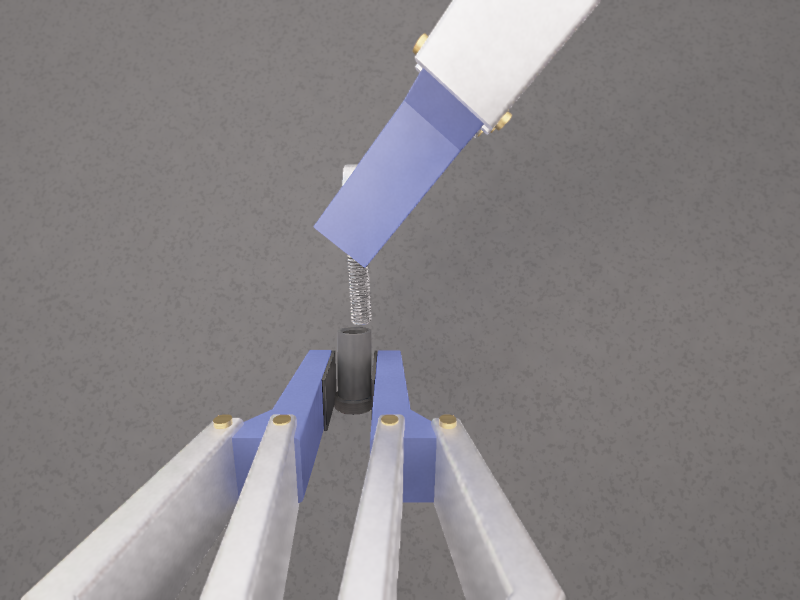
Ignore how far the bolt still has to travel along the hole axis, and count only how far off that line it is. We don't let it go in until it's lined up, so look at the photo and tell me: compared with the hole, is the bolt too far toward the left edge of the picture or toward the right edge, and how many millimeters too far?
Toward the right edge, 2.8 mm
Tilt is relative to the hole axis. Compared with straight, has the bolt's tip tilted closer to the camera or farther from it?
Farther from the camera.
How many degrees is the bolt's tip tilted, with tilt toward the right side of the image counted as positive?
3°
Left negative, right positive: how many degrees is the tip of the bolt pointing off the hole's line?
3°
